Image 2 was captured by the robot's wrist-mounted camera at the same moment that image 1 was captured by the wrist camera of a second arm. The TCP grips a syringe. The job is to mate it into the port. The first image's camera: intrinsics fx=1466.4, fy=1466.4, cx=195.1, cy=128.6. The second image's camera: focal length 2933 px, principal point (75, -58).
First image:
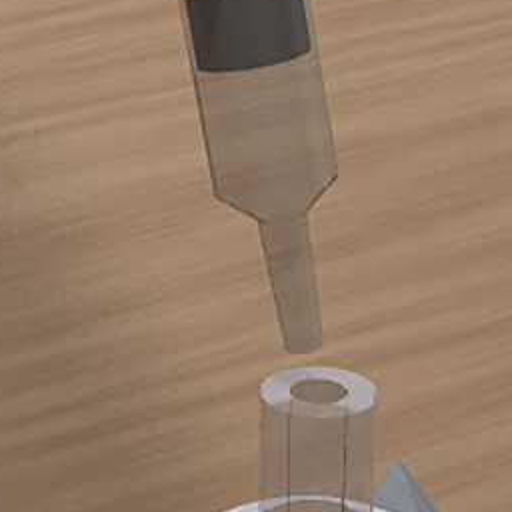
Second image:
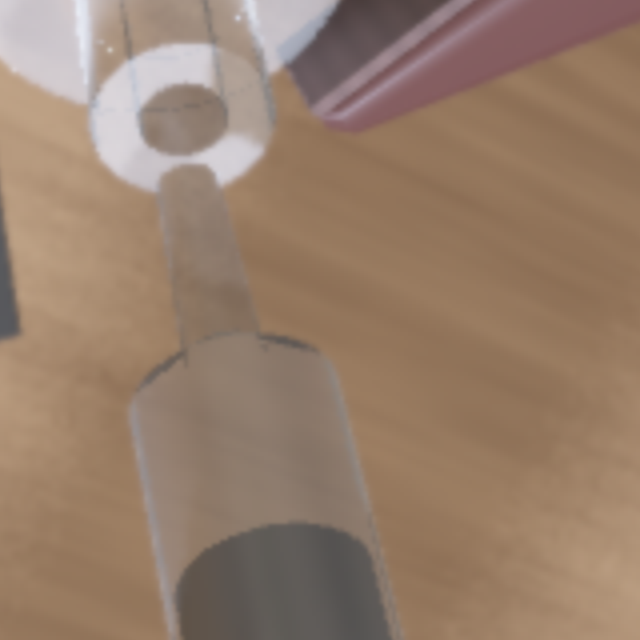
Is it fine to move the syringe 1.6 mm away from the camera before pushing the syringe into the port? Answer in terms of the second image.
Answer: No. That move goes the wrong way. Tilt the syringe's rear end 2° left and 10° towards the camera, pivoting on its tip. Move the syringe 1.6 mm towards the camera. Then slide it straight in.
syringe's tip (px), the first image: (304, 346)
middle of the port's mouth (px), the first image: (318, 391)
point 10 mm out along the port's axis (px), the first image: (321, 288)
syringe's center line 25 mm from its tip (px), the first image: (258, 80)
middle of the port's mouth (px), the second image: (183, 120)
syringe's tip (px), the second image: (187, 184)
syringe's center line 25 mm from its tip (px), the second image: (266, 550)
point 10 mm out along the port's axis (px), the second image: (201, 228)
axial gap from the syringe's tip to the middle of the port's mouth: 3.9 mm
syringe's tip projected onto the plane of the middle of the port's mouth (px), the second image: (180, 142)
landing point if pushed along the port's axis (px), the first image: (303, 386)
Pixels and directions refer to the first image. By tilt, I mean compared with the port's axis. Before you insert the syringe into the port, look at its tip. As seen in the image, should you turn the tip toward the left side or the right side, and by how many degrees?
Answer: The left side, 11 degrees
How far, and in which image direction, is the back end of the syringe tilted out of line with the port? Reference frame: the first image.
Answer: 11° to the left
